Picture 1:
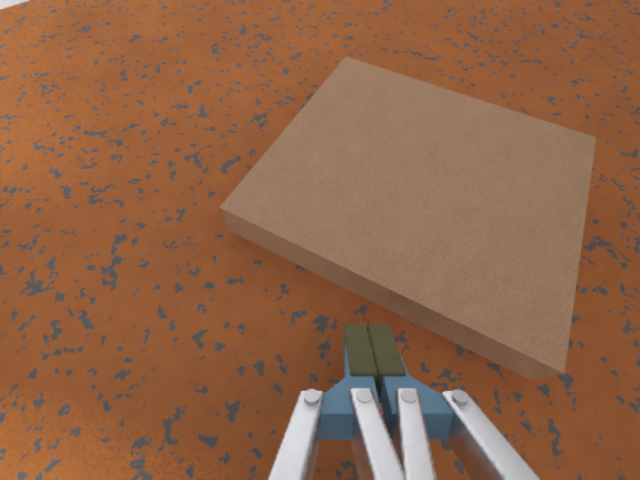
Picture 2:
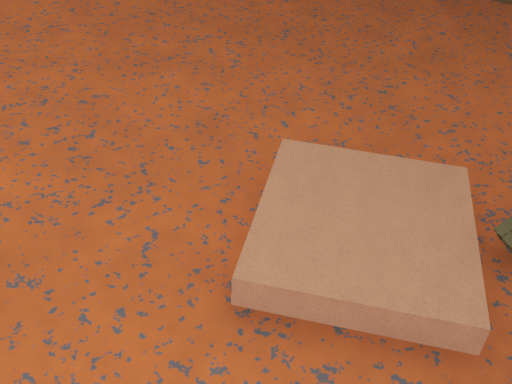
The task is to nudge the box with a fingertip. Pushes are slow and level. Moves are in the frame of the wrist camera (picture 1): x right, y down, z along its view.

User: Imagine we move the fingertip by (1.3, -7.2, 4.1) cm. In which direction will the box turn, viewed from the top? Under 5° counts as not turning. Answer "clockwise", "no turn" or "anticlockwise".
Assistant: clockwise
